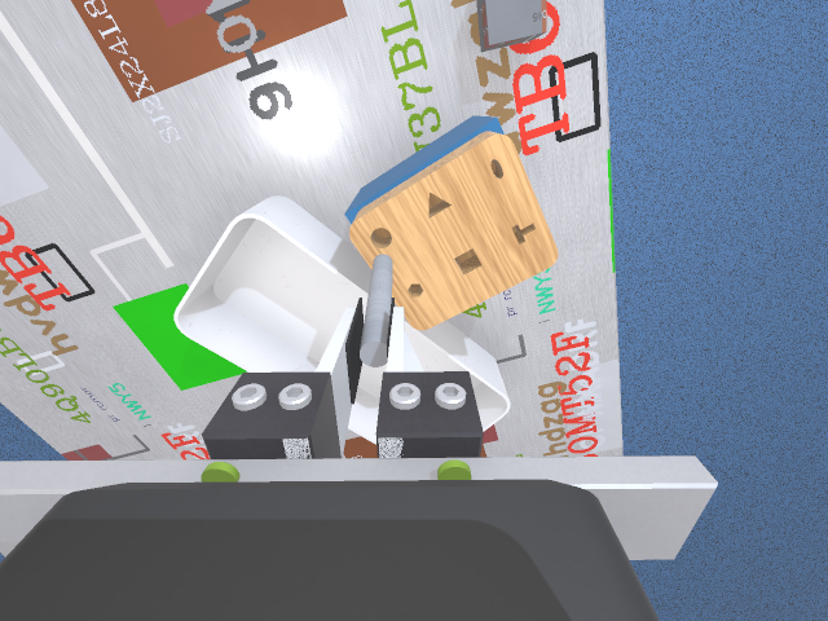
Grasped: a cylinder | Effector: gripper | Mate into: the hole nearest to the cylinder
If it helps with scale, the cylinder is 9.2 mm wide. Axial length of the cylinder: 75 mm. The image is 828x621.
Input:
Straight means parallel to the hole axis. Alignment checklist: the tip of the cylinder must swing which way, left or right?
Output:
right

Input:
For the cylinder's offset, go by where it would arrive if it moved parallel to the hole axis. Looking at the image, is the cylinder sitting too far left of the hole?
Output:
No

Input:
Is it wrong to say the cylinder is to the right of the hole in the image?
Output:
No

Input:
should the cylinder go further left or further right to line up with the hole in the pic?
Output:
further left

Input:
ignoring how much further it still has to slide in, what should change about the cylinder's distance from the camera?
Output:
make it closer
